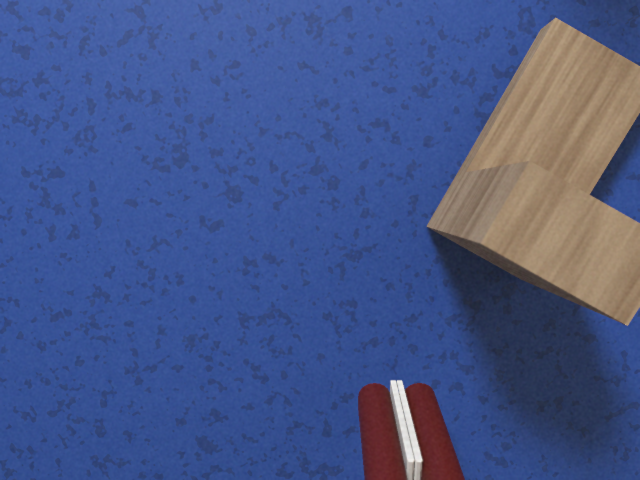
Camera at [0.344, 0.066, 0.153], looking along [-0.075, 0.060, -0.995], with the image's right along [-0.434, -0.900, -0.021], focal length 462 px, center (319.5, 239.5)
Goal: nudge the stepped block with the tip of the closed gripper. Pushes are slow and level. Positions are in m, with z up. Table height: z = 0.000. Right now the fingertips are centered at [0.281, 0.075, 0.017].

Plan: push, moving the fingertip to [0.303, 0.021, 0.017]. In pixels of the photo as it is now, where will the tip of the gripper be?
[529, 255]

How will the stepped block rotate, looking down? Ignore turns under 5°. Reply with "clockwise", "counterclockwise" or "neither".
counterclockwise
